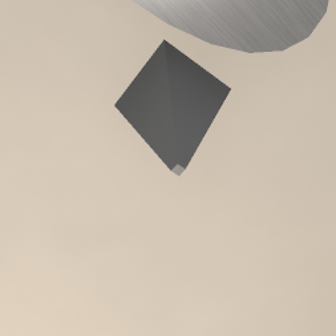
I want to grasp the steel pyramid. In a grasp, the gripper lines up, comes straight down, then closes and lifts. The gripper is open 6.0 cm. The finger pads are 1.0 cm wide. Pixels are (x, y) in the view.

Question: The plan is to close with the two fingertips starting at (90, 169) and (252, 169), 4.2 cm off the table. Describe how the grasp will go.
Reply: It slips out as the fingers close.
